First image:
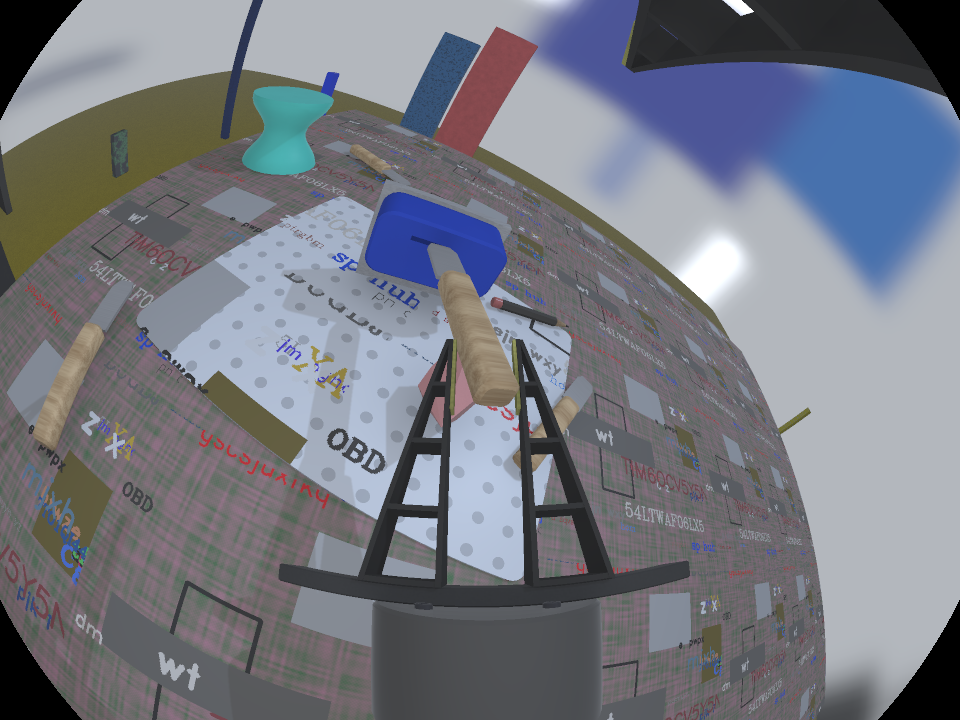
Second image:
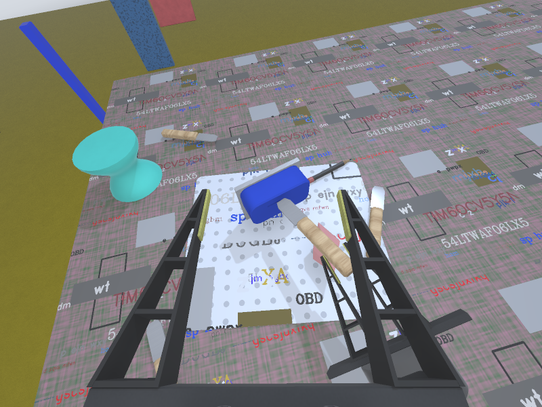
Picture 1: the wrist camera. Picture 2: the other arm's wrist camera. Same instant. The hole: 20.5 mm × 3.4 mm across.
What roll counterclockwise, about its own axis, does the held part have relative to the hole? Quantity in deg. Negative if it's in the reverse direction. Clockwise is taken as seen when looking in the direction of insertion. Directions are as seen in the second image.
1
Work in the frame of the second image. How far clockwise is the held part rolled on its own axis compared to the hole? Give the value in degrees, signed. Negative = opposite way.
-1
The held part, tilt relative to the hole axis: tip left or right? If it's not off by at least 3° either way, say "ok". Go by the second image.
Left
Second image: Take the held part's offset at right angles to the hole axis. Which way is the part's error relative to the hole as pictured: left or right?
Right
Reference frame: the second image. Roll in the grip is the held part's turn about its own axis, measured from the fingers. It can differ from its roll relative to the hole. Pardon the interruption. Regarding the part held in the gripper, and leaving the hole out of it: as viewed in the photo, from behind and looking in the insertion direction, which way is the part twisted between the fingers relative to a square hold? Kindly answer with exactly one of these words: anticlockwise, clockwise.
clockwise
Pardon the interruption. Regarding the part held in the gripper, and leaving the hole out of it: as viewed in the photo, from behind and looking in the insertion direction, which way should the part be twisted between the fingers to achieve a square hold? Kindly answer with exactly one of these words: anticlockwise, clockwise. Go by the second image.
anticlockwise
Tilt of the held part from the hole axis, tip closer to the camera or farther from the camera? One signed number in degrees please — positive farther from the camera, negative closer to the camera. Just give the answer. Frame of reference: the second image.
7
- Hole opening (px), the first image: (426,242)
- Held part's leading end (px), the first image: (440,245)
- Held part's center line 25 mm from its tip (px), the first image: (447,264)
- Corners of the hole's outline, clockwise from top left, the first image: (412,235), (441,245), (439,249), (410,239)
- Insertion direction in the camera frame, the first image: [-0.10, -0.78, 0.62]
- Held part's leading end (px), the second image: (280,200)
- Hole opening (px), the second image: (274,203)
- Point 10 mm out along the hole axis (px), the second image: (277,208)
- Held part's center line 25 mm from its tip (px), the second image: (292,212)
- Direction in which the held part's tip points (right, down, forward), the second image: [-0.55, -0.59, 0.59]
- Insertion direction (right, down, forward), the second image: [-0.48, -0.73, 0.49]
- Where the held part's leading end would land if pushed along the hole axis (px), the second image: (279,199)
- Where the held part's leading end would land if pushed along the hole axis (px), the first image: (440,244)
